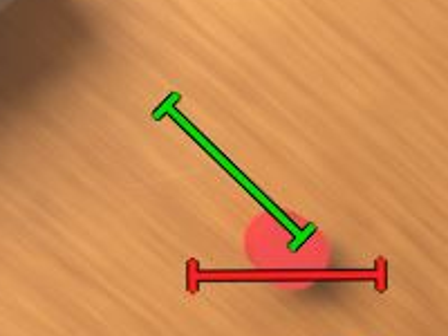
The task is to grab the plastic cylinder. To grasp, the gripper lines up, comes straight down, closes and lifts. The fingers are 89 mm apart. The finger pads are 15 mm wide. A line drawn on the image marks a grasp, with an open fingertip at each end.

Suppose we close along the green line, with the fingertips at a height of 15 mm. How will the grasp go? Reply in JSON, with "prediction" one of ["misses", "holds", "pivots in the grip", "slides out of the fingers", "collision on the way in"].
{"prediction": "collision on the way in"}
